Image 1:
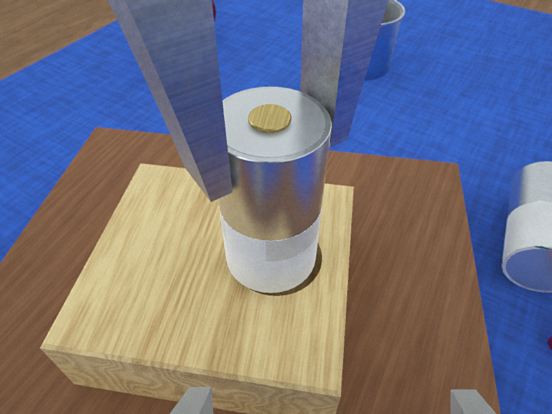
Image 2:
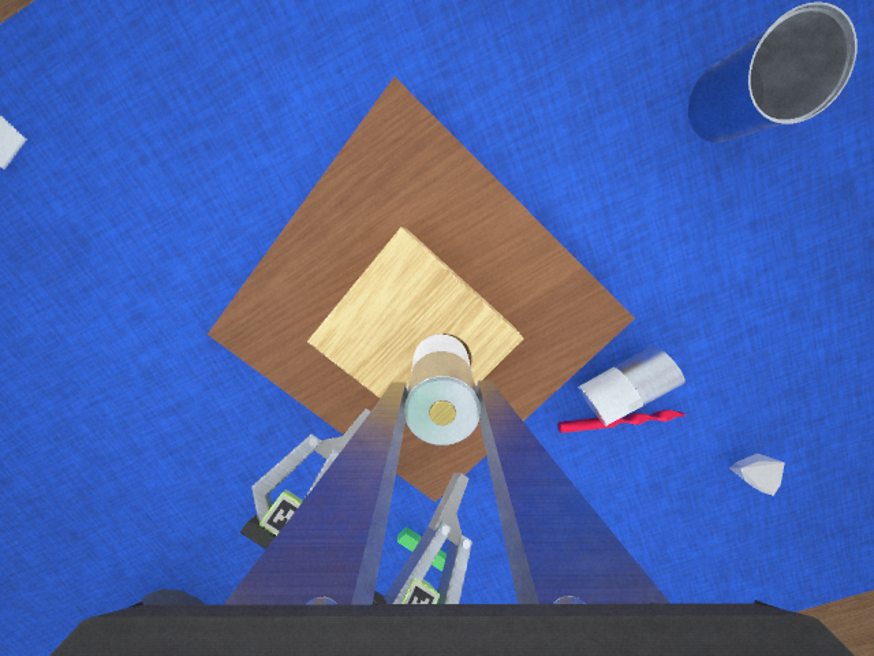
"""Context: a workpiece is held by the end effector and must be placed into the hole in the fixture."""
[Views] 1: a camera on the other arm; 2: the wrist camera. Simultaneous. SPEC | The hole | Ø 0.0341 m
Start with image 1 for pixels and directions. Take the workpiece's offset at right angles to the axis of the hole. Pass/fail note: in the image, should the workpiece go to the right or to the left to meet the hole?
To the right
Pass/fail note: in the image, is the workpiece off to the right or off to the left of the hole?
Off to the left
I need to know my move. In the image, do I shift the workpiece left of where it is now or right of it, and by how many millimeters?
Right of it, 2.0 mm
